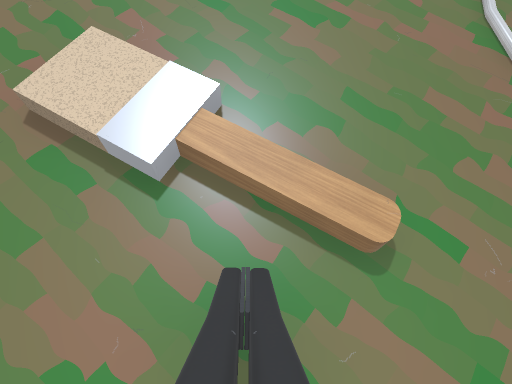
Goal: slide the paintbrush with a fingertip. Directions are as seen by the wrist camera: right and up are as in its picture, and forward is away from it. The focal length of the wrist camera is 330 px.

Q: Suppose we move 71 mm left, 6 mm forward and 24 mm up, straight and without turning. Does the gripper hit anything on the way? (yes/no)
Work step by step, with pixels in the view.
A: Path of the gripper's tip: (245, 283) to (40, 209)
Height above the table: 7 mm to 10 mm
Nothing is in the way.
Answer: no
